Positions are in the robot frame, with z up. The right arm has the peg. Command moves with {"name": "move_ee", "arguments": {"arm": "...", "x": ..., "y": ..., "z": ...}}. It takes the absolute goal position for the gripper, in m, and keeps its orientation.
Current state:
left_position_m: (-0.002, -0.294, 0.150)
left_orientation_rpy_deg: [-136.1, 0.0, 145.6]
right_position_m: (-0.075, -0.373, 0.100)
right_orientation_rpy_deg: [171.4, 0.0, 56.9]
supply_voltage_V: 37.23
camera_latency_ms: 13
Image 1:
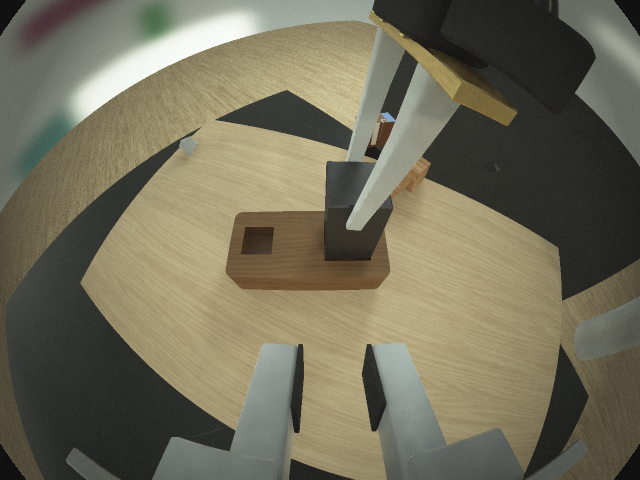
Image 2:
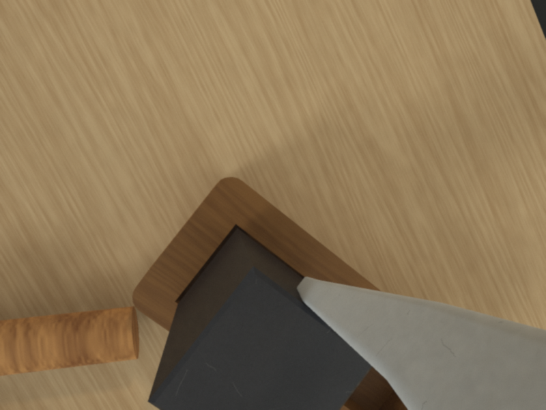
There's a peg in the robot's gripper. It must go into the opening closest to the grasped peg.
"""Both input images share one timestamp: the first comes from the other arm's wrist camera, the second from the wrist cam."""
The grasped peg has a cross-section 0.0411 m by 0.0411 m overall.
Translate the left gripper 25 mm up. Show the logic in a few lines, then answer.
Now at (-0.002, -0.294, 0.150)
Move by (0.000, 0.000, 0.025)
x: -0.002 + 0.000 = -0.002
y: -0.294 + 0.000 = -0.294
z: 0.150 + 0.025 = 0.175
Answer: {"name": "move_ee", "arguments": {"arm": "left", "x": -0.002, "y": -0.294, "z": 0.175}}
